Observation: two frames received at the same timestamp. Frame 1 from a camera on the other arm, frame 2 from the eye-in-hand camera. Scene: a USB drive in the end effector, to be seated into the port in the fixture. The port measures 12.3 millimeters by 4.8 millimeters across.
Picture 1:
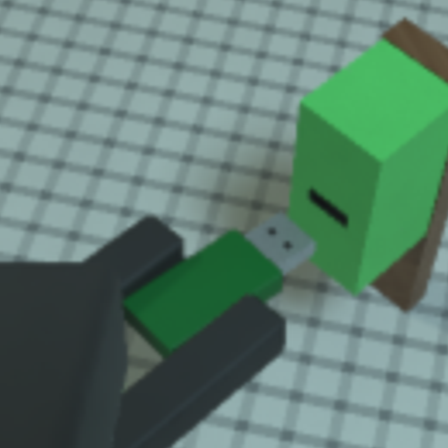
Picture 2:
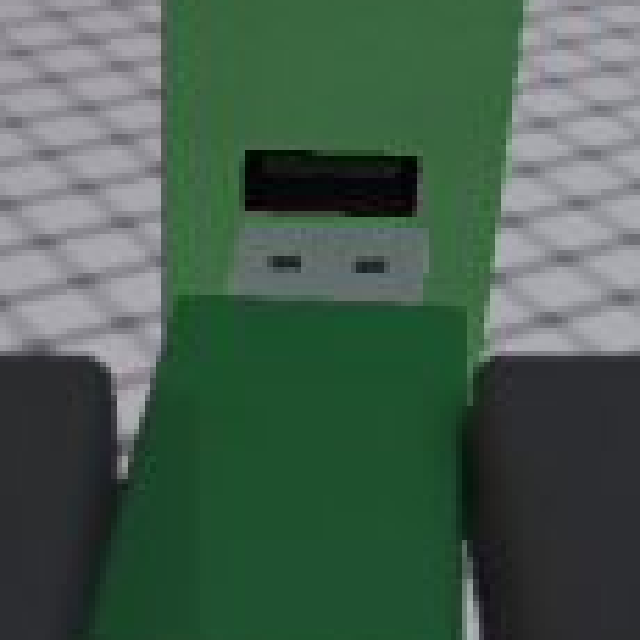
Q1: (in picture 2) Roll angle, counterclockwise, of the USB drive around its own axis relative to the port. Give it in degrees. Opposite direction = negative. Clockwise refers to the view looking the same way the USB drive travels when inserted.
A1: +2
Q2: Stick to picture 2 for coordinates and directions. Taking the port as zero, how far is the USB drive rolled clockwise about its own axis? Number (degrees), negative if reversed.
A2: -2
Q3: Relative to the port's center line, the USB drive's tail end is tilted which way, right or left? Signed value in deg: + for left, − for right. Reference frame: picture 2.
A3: +5
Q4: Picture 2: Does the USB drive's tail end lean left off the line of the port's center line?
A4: yes
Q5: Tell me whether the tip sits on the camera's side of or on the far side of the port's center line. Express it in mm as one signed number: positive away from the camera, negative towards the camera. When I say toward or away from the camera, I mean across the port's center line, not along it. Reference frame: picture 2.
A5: 0
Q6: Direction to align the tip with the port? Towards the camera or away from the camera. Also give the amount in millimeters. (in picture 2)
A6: 0 mm
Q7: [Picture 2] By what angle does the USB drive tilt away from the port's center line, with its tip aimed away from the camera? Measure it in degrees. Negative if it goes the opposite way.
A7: +1
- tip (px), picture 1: (297, 232)
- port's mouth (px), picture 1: (328, 207)
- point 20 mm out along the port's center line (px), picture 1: (269, 255)
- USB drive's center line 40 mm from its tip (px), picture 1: (161, 324)
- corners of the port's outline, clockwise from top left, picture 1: (309, 186), (348, 216), (346, 229), (308, 199)
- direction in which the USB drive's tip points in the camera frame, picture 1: [0.74, -0.55, 0.38]
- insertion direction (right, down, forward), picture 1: [0.68, -0.61, 0.41]
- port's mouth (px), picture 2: (330, 184)
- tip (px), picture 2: (333, 253)
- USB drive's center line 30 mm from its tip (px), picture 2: (294, 527)
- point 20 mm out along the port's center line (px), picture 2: (335, 330)
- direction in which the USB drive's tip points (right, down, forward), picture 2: [0.09, -0.60, 0.80]
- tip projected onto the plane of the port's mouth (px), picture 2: (330, 182)
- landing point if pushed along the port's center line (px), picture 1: (328, 207)
